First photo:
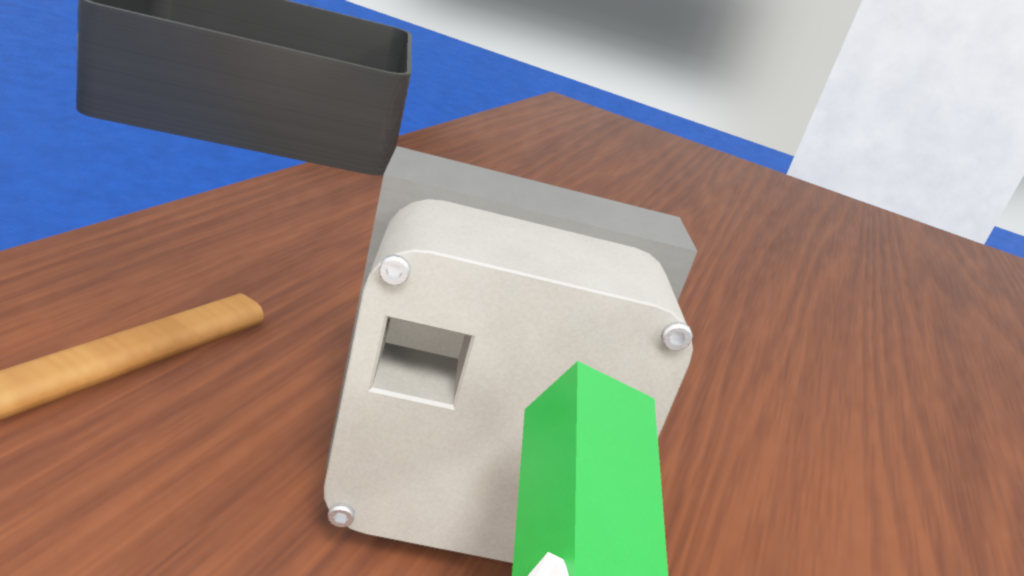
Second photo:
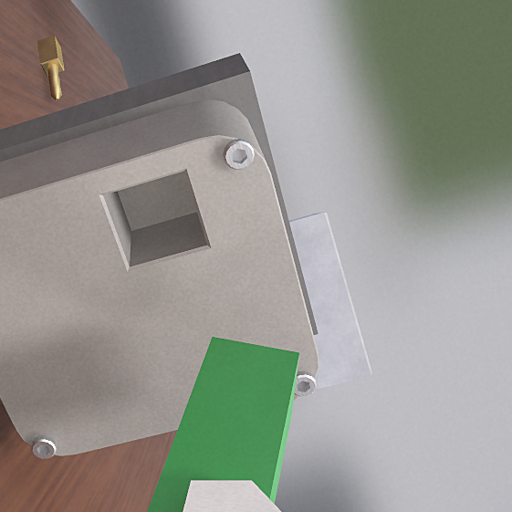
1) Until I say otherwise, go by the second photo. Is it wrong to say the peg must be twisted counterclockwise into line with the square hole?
No

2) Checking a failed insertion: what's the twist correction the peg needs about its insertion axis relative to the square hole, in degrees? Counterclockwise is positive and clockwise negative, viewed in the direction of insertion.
18.2°

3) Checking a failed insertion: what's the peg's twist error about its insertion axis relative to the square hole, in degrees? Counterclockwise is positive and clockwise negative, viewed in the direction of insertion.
-18.2°

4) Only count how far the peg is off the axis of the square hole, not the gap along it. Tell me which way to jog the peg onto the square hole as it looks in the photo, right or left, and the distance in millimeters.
Left, 16.3 millimeters

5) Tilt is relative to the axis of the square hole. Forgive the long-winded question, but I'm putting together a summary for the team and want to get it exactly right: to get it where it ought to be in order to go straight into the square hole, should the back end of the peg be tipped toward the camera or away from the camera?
Toward

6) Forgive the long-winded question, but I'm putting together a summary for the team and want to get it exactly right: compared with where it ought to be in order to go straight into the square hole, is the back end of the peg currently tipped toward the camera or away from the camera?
Away

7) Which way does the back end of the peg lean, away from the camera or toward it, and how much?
Away from the camera, 3.4 degrees.

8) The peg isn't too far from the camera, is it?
Yes, it is.

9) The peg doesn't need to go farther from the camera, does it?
No, it doesn't.

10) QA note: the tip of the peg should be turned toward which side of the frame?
Left

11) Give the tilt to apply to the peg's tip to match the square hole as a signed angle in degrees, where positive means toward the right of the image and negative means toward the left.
-17.3°
